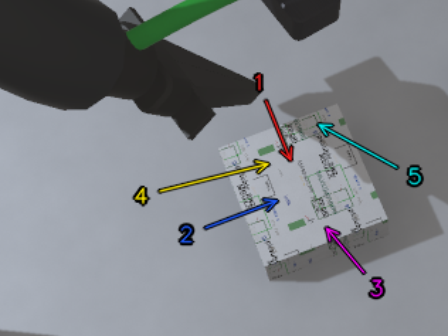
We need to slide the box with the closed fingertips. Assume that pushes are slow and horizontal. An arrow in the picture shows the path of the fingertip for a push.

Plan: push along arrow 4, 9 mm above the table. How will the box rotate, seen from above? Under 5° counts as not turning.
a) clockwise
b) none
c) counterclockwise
a
